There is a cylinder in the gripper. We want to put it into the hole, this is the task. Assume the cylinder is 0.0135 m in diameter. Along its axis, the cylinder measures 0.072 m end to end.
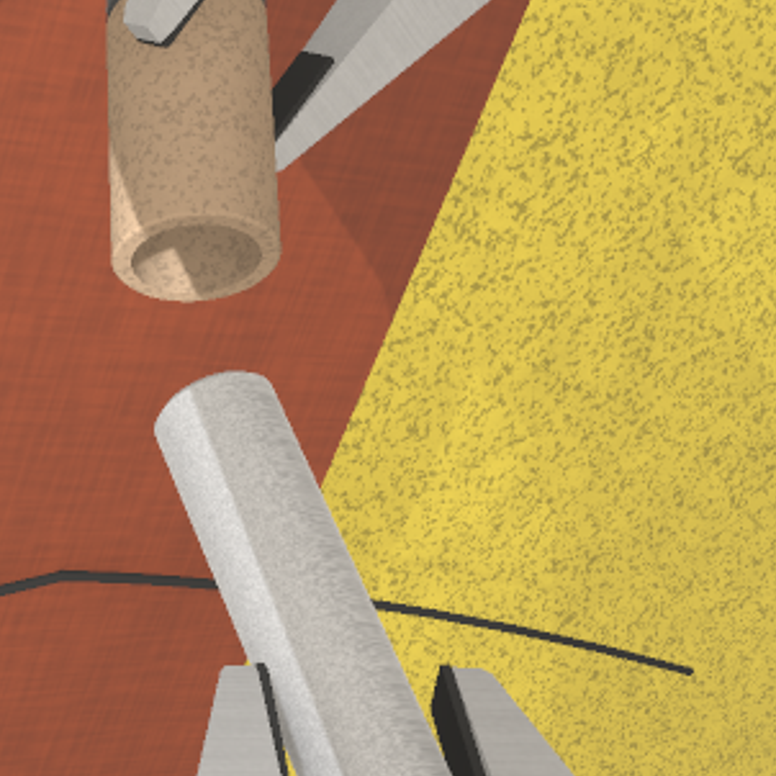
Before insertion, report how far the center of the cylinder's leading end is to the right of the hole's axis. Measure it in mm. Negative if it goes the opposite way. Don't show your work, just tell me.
1.0
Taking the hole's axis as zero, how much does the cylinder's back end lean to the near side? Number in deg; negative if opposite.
5
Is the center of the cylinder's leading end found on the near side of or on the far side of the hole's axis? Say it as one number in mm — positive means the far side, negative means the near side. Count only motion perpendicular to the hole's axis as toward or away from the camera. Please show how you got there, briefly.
Leading end at (210, 405), hole at (195, 260)
Gap along the axis ≈ 28.5 mm
Pushed straight in, it lands at (201, 182)
Its miss has a component of 77.3 px to the near side
Scale that way ≈ 4.64 px/mm
Offset = 77.3 / 4.64 = 16.7 mm
So: -16.7
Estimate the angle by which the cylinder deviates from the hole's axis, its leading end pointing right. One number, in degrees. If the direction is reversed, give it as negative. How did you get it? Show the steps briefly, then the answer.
Leading end at (210, 405)
30 mm back along its center line: (313, 640)
If it were straight, that would be at (222, 667)
The difference has a component of 92.0 px right
At about 10.05 px/mm, that's 92.0 / 10.05 = 9.2 mm
Its back end leans asin(9.2 / 30) = 18° that way, so its leading end points left
So: -18
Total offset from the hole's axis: 16.7 mm
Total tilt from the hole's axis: 19°
